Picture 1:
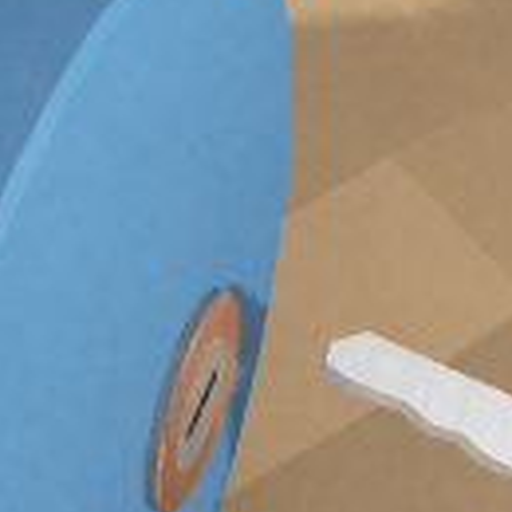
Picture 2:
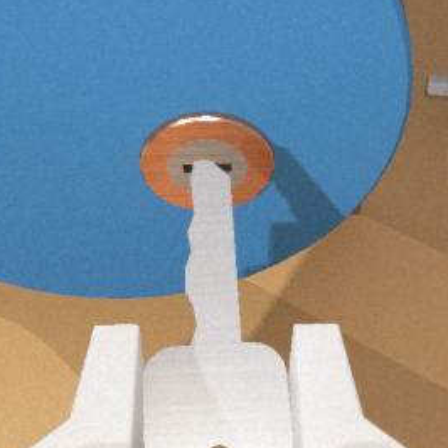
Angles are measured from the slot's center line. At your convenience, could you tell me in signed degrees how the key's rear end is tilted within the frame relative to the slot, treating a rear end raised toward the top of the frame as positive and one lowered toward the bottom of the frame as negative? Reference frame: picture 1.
-8°
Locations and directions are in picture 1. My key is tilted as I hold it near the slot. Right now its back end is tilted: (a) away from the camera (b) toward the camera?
a
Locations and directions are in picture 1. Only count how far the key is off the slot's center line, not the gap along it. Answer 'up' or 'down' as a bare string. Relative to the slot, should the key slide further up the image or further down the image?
down
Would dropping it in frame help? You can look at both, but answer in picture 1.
Yes
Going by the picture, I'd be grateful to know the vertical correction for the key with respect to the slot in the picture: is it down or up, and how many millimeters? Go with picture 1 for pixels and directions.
Down, 7.9 mm
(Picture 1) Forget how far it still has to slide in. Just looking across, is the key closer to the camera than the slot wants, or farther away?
closer
